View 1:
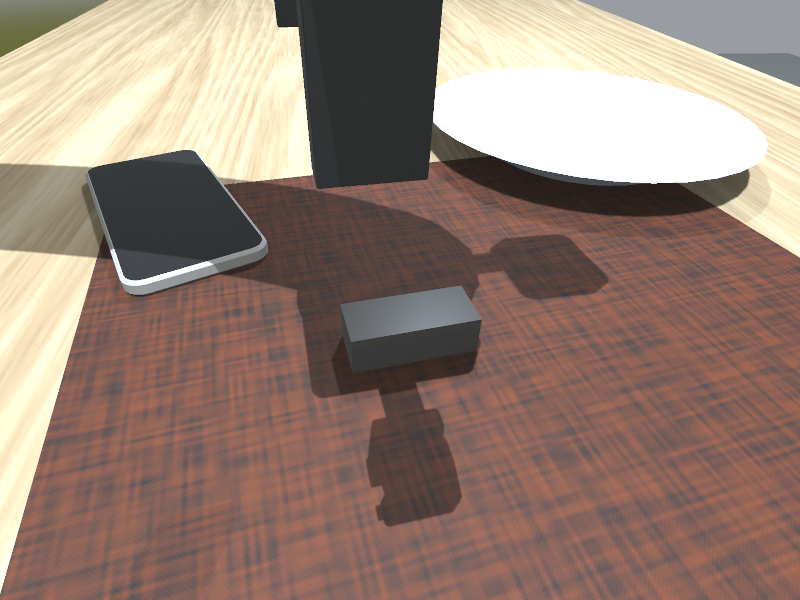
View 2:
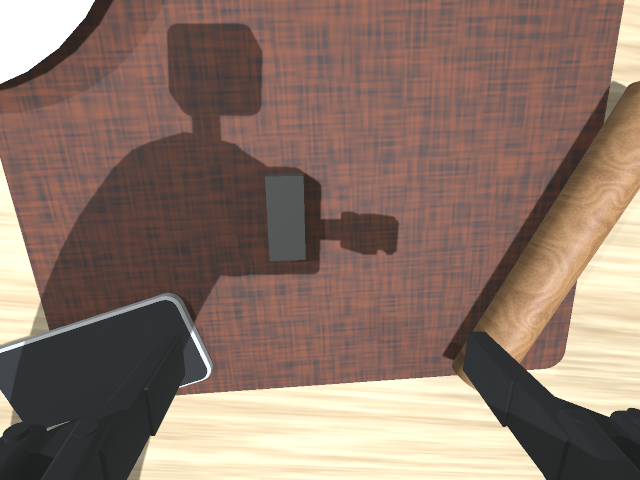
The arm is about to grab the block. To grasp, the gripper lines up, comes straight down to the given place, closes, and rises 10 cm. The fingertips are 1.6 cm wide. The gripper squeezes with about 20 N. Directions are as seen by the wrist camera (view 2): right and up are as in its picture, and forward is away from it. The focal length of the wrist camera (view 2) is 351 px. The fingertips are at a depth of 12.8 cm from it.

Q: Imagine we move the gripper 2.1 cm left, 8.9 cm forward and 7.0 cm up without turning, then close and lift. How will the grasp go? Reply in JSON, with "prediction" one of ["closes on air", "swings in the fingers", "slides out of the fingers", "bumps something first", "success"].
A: {"prediction": "success"}

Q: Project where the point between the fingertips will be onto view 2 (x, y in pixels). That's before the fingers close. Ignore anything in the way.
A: [290, 193]

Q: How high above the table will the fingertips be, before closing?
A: 0.5 cm

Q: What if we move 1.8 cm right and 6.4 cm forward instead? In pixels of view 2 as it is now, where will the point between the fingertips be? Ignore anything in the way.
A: [357, 315]

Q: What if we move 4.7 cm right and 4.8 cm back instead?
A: [539, 420]

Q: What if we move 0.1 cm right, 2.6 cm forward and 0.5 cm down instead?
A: [327, 344]

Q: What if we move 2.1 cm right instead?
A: [386, 353]
